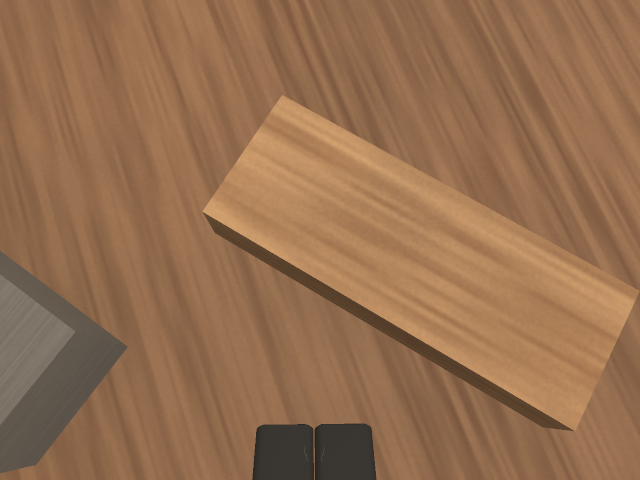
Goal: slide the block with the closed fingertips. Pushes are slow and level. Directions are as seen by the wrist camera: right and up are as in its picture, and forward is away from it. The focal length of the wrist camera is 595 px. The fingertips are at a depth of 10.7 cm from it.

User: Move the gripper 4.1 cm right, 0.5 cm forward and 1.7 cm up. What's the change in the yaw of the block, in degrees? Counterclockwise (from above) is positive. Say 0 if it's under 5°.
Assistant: 21

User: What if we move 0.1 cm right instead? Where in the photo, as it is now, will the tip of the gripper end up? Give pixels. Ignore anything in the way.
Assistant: (318, 448)

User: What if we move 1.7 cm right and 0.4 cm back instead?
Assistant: (412, 453)
